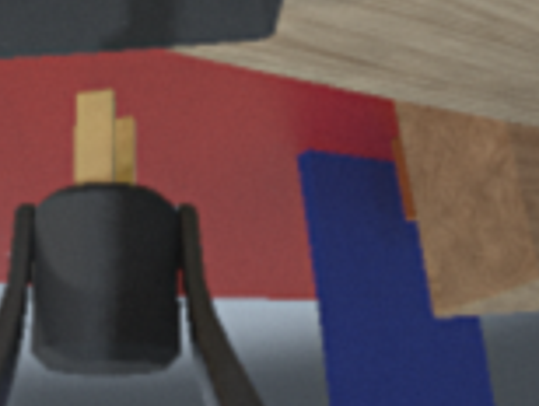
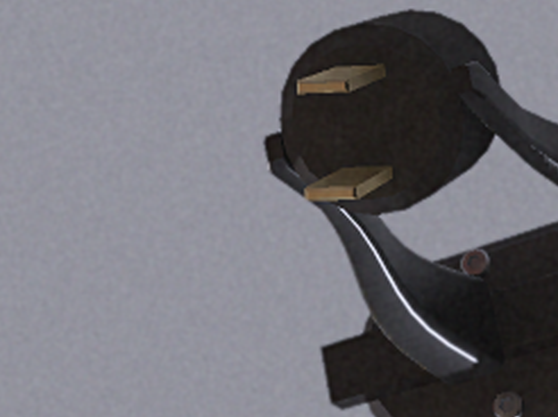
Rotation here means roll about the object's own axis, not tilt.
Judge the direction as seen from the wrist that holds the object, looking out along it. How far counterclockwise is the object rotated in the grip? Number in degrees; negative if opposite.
17.0
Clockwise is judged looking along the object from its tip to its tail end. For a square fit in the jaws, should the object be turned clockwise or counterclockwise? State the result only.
counterclockwise
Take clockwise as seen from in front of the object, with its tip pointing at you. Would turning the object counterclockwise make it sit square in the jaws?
yes
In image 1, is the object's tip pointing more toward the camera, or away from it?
away
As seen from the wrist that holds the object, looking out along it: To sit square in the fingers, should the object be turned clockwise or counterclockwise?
clockwise
